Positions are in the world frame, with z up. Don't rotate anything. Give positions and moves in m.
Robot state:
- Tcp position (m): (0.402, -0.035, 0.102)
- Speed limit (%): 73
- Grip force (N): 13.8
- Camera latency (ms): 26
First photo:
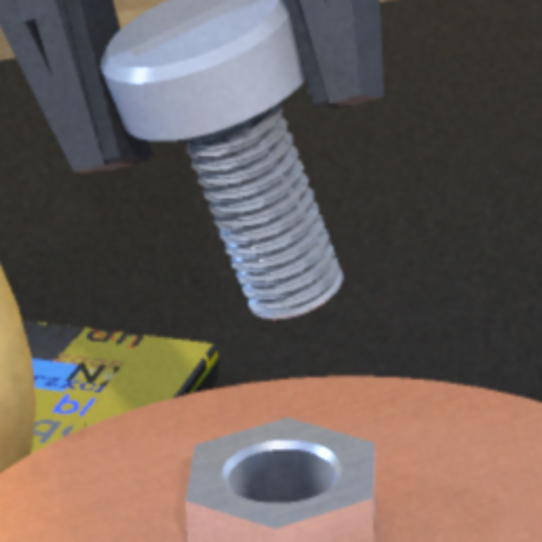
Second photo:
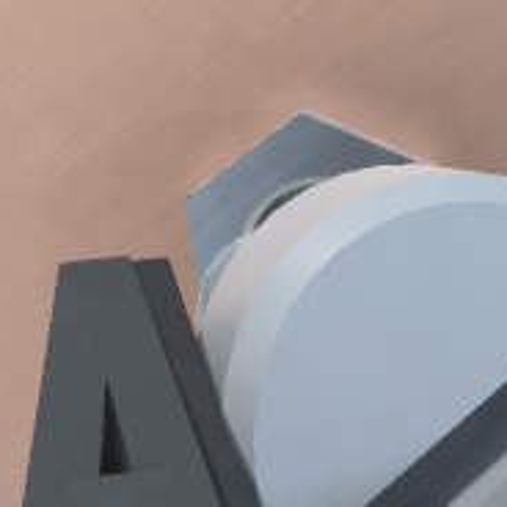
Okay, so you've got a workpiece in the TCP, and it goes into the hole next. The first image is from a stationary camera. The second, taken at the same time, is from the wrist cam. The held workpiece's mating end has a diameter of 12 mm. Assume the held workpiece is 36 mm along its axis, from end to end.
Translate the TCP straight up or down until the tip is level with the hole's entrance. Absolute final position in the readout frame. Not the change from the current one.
(0.402, -0.035, 0.077)
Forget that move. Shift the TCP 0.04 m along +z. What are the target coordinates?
(0.402, -0.035, 0.142)
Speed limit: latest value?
73%
